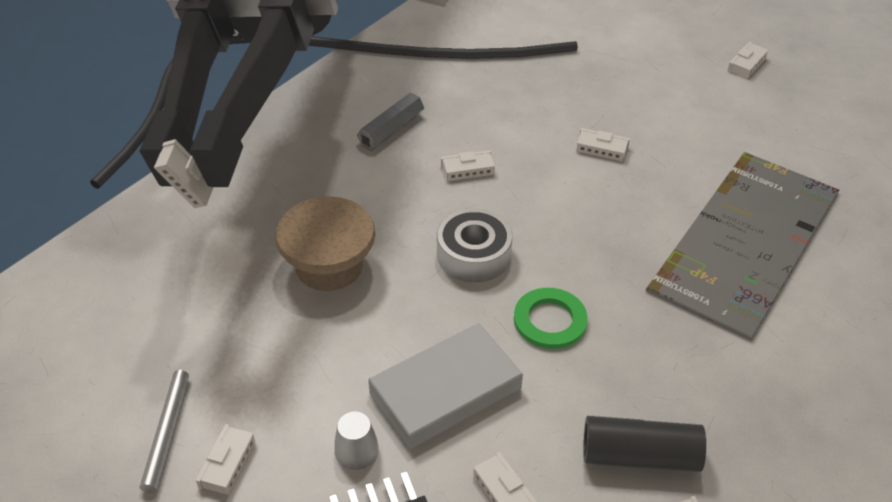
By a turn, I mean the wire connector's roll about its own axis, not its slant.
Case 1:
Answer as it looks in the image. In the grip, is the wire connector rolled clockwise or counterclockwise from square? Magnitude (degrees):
Counterclockwise, 18°
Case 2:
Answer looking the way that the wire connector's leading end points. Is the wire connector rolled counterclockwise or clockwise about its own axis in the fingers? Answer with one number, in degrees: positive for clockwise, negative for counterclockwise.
18
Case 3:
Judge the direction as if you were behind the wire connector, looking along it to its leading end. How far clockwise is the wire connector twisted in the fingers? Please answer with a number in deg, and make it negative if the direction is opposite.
18
